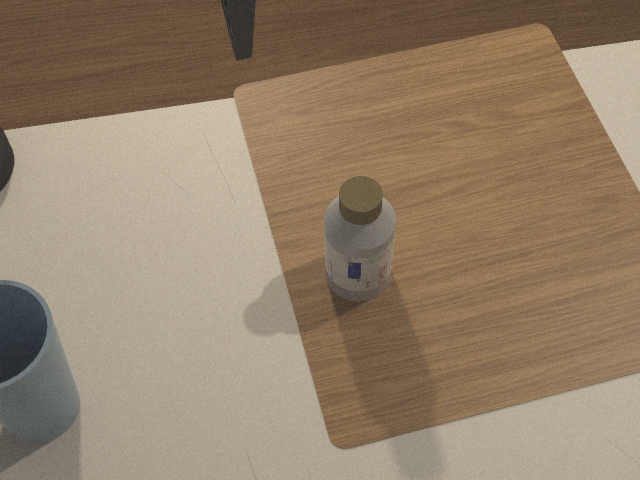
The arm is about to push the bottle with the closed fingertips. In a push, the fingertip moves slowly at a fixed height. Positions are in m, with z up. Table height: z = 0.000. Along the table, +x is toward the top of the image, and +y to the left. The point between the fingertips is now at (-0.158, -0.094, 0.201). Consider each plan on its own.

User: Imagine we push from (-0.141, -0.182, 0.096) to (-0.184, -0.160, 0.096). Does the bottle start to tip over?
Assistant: Yes.

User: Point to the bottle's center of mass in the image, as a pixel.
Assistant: (359, 241)

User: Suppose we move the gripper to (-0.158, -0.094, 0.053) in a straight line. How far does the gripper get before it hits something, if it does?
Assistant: All the way

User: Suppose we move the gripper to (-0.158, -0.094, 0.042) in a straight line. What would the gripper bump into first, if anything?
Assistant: Nothing
